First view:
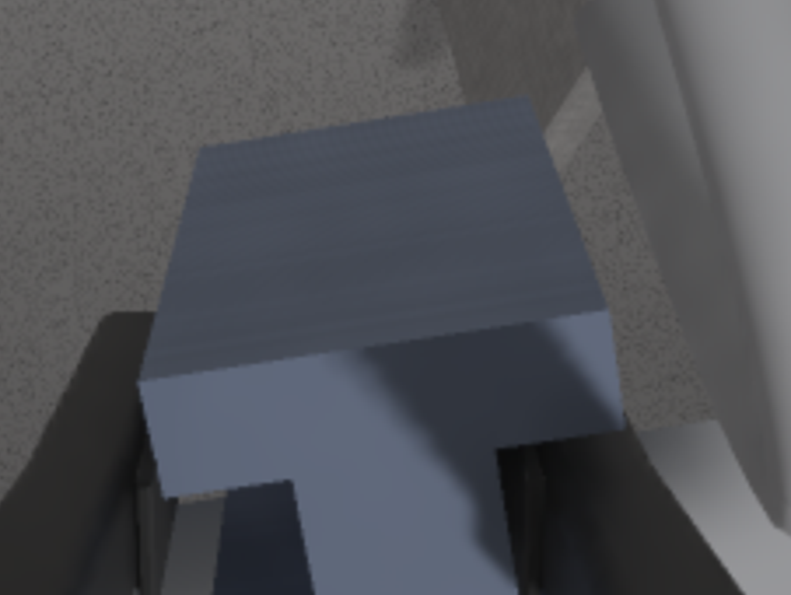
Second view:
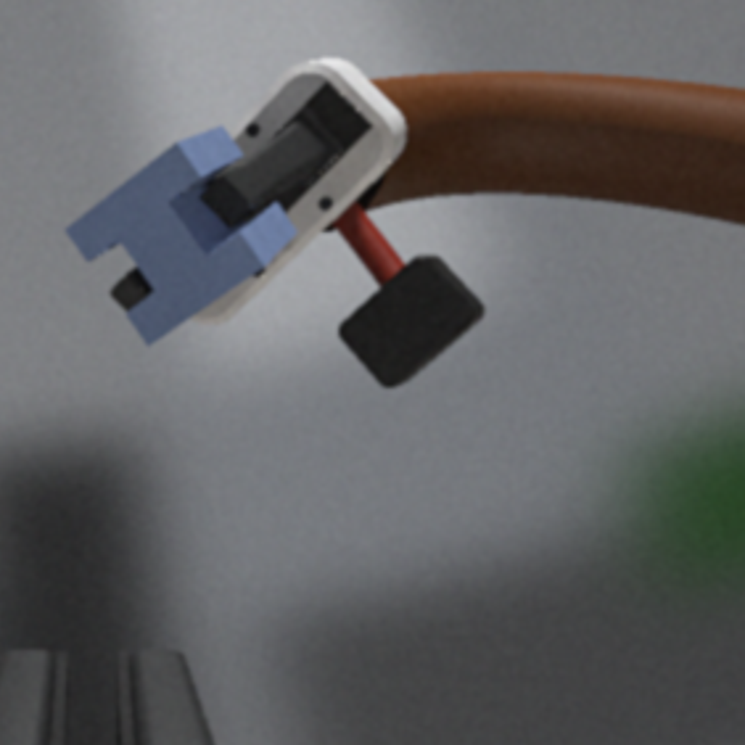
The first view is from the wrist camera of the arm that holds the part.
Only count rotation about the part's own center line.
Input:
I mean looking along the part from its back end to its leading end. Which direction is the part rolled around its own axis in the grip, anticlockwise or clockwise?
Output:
anticlockwise

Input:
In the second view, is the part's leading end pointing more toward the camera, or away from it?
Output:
toward

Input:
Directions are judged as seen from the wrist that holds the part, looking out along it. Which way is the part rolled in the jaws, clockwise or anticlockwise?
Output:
anticlockwise

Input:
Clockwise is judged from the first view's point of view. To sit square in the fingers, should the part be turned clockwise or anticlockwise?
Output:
clockwise

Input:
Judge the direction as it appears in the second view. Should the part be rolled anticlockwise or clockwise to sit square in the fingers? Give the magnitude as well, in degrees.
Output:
anticlockwise, 10 degrees
